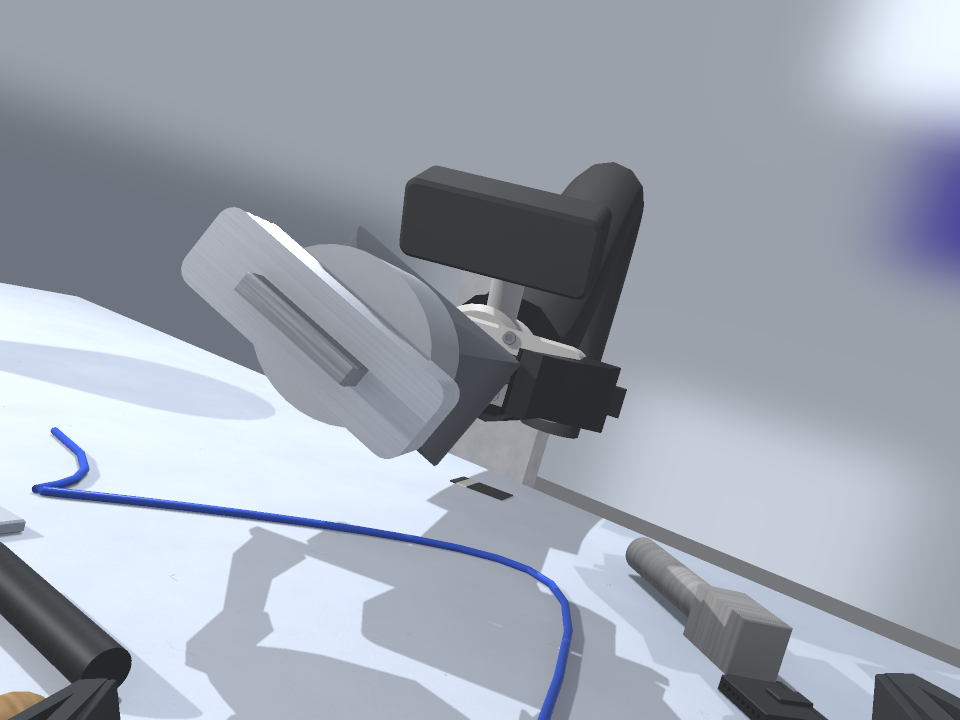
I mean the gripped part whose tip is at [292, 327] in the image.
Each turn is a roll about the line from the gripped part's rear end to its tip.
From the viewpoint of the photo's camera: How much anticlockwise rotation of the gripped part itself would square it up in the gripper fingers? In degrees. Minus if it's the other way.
24
